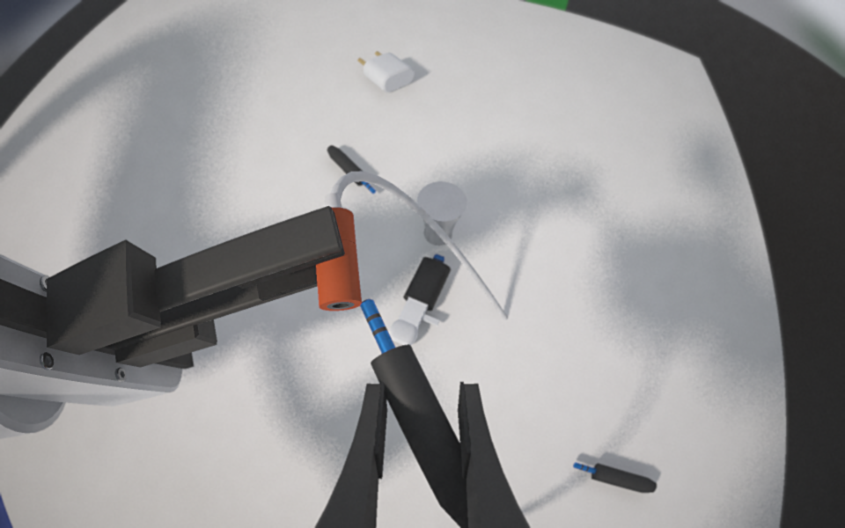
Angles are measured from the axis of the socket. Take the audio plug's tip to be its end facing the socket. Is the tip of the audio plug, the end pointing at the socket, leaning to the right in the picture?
No
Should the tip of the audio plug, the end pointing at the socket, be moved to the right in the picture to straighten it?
Yes
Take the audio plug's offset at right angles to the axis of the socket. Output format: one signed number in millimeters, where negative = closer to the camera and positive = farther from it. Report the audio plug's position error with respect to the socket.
-3.5
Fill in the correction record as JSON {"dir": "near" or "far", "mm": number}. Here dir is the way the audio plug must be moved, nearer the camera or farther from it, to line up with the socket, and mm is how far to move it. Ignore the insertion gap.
{"dir": "far", "mm": 3.5}
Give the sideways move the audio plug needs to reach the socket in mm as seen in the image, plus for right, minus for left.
-6.2 mm
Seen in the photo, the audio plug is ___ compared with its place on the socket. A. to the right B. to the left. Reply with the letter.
A
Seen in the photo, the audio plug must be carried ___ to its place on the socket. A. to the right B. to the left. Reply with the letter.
B
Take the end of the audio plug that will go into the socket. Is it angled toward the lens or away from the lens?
Away from the lens
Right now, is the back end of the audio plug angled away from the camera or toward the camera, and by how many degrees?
Toward the camera, 7.6 degrees
